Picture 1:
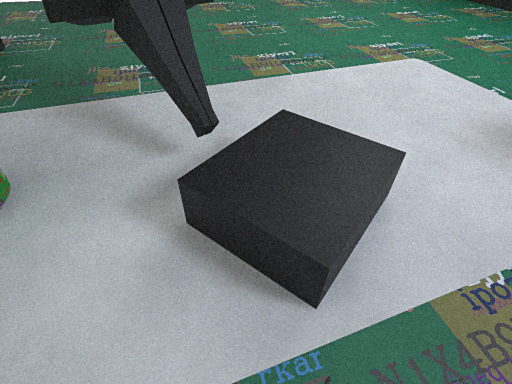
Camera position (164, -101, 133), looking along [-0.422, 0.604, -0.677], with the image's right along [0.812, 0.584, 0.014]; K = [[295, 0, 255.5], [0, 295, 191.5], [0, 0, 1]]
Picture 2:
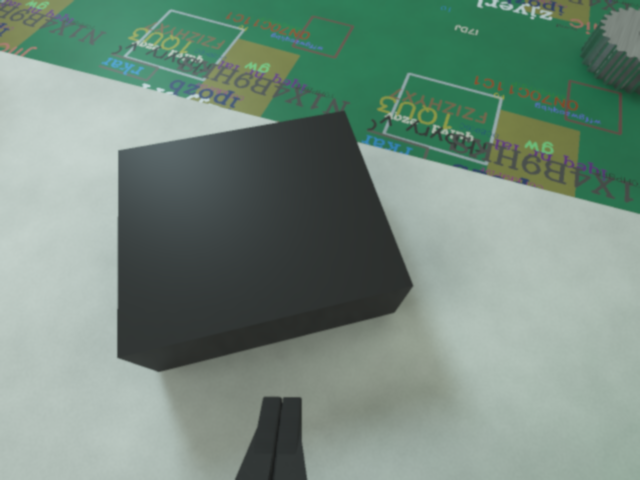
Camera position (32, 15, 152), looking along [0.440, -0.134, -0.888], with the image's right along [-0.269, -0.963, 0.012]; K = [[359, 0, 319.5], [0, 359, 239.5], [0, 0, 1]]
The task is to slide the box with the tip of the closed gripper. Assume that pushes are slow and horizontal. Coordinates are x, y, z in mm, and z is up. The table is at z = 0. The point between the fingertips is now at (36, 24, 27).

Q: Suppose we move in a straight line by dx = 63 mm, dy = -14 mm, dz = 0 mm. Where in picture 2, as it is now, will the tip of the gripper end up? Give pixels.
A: (282, 237)

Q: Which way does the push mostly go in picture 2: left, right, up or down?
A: up

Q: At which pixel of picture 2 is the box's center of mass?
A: (258, 232)

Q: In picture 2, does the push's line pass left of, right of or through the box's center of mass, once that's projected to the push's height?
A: Right of it

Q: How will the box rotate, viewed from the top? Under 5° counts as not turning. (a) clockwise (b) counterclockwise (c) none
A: b

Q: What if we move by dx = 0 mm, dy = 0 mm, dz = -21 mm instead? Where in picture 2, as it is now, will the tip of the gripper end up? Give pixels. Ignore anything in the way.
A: (287, 421)
